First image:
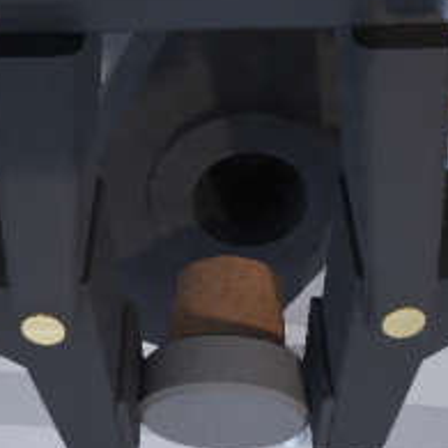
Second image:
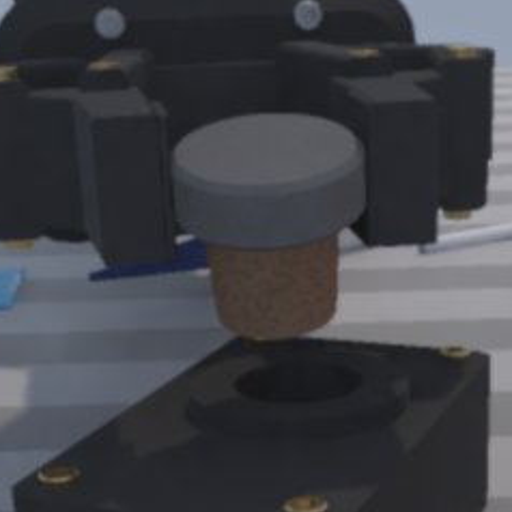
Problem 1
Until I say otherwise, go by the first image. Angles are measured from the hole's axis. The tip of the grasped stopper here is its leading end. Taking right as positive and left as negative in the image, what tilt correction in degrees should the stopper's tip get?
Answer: -4°
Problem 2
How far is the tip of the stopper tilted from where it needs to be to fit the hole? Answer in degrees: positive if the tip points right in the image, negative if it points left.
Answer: +4°
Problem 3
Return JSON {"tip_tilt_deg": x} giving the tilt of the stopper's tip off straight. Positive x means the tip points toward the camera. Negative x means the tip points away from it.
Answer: {"tip_tilt_deg": 13}
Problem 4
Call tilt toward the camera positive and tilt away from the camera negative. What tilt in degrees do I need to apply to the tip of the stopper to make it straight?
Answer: -13°
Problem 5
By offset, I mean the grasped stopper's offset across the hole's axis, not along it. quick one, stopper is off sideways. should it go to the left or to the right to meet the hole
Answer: to the right
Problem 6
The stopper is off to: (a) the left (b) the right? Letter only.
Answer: a
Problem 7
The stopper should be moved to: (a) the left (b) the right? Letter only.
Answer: b
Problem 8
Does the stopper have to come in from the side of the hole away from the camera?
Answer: Yes
